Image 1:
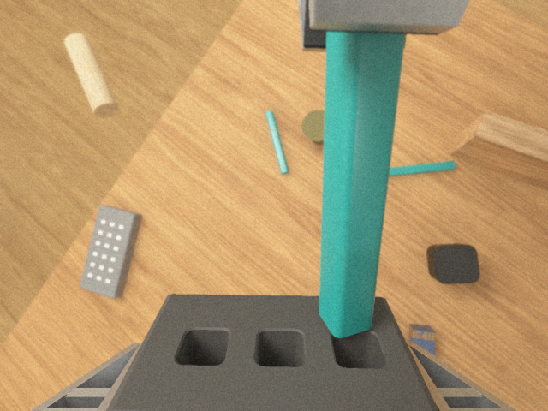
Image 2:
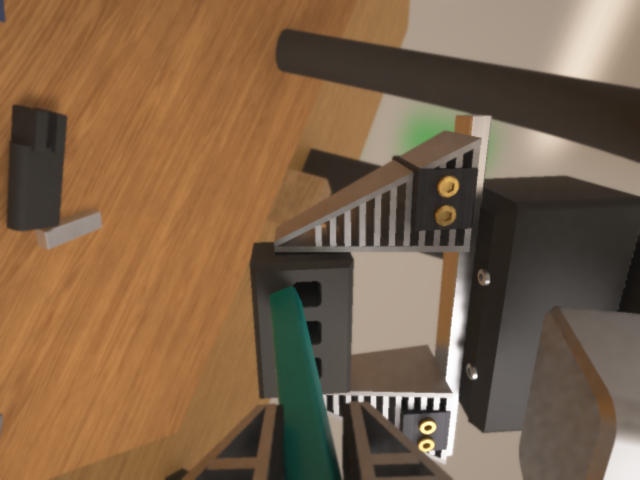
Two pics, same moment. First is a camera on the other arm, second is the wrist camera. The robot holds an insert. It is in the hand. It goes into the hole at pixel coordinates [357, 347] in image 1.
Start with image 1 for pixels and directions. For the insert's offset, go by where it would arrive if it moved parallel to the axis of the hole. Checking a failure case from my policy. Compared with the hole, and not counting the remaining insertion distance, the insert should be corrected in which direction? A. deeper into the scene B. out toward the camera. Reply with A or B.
B
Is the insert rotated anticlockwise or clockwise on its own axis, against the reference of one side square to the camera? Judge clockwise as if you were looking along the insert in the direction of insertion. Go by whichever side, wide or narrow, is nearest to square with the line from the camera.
Anticlockwise
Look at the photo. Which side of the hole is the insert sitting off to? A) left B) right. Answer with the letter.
A
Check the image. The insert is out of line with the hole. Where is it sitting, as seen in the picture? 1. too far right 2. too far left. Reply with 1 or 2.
2
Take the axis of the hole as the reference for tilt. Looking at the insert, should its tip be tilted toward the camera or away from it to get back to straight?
toward
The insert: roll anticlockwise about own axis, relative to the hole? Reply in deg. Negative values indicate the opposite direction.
20
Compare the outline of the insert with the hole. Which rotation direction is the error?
Counterclockwise
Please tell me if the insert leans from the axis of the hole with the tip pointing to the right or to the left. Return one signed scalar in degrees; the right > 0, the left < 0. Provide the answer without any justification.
1
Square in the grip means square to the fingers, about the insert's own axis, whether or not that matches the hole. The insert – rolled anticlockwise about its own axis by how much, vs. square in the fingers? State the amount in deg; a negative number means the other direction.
20
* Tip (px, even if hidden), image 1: (344, 320)
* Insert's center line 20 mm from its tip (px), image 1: (350, 227)
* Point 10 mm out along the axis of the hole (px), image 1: (363, 299)
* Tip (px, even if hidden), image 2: (285, 300)
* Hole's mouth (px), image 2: (307, 294)
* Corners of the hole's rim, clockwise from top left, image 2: (292, 282), (320, 281), (320, 306), (293, 307)
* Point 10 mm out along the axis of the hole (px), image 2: (309, 312)
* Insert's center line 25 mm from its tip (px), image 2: (294, 354)
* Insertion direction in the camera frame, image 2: [-0.10, -0.34, 0.94]
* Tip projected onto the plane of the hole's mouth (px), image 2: (285, 299)
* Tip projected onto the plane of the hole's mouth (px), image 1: (344, 322)
